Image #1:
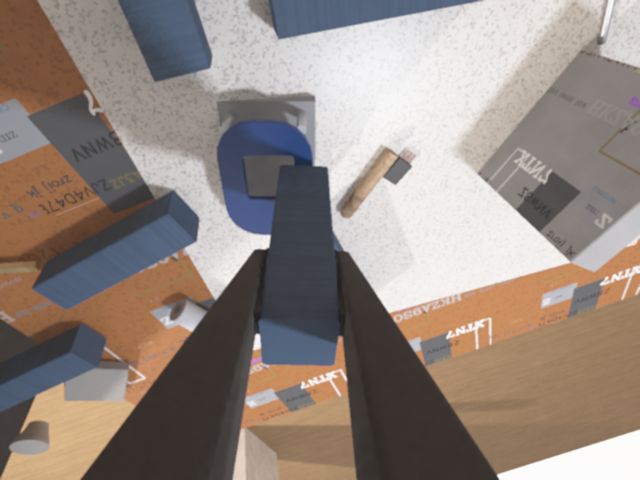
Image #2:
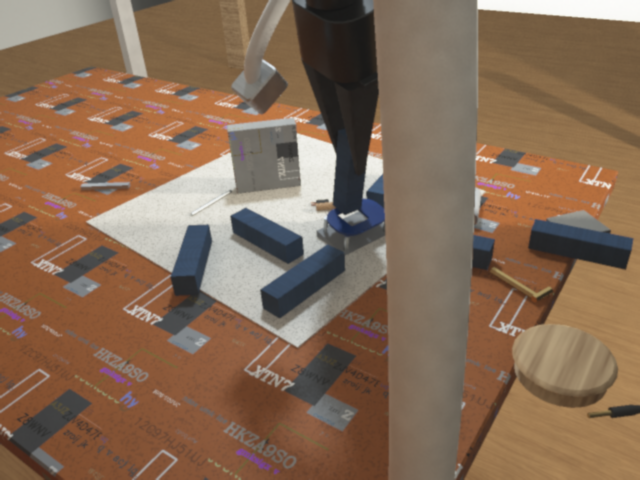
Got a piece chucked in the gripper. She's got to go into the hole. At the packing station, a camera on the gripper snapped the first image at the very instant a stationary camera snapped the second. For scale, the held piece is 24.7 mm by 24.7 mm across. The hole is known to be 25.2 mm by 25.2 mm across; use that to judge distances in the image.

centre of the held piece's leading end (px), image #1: [303, 186]
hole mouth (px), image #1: [270, 178]
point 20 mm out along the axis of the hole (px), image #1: [266, 200]
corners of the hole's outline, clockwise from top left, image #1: [242, 156], [293, 156], [295, 199], [248, 199]
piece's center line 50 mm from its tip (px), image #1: [301, 250]
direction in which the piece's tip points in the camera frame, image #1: [0.00, -0.62, 0.79]
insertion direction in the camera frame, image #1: [0.00, -0.62, 0.79]
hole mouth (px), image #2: [353, 215]
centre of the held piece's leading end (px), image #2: [346, 206]
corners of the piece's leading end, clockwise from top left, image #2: [331, 204], [348, 197], [362, 208], [344, 215]
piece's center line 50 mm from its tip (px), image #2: [350, 169]
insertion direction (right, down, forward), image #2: [-0.05, 0.75, 0.66]
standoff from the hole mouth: 0.1 mm
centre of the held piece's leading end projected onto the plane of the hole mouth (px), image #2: [346, 206]
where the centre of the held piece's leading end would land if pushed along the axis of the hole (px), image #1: [303, 186]
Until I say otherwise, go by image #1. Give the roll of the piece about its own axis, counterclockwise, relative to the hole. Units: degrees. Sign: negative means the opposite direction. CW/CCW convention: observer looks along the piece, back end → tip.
-2
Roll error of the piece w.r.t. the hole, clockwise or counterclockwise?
clockwise
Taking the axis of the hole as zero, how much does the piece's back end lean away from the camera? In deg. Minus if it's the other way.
0
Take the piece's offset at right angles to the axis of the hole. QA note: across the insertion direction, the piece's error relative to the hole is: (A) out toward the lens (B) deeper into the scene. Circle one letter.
B
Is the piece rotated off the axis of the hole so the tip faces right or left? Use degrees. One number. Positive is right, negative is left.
0
